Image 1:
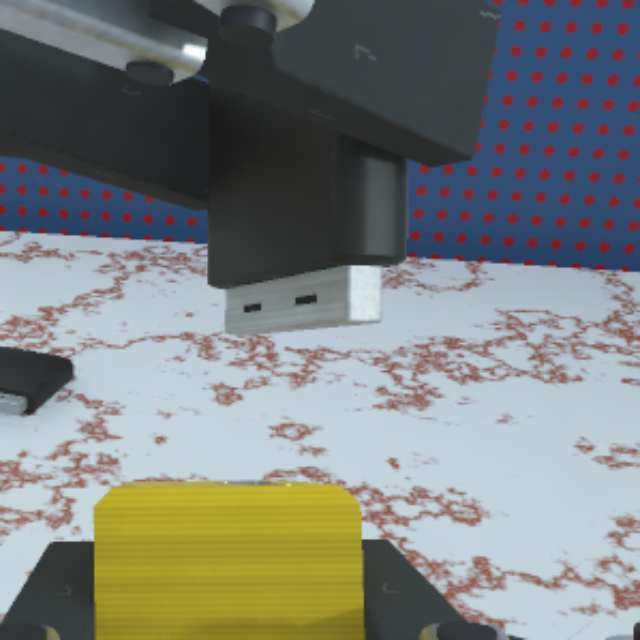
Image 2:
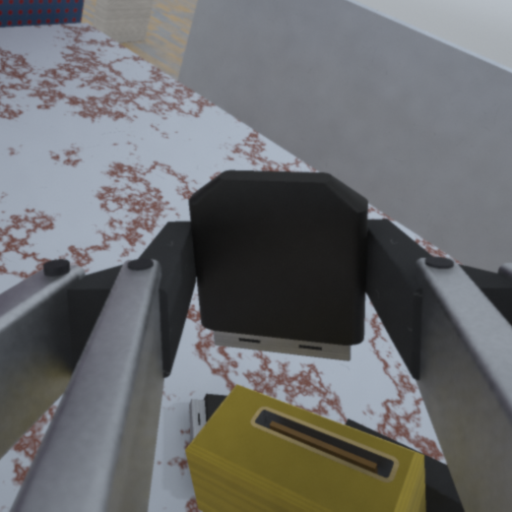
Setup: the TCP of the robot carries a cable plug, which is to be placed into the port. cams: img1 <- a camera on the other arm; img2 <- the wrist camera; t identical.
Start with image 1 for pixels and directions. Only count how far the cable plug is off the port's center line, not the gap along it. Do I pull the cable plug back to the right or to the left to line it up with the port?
left
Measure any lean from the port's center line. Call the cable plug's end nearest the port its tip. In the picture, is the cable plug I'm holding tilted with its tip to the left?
Yes
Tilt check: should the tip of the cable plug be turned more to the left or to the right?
right
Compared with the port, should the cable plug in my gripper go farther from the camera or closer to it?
It should go closer to the camera.
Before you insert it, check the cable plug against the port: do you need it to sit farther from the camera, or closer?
Closer
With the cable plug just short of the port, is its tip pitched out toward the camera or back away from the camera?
Back away from the camera
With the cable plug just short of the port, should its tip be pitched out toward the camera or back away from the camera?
Out toward the camera
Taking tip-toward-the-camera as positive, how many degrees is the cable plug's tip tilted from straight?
-4 degrees
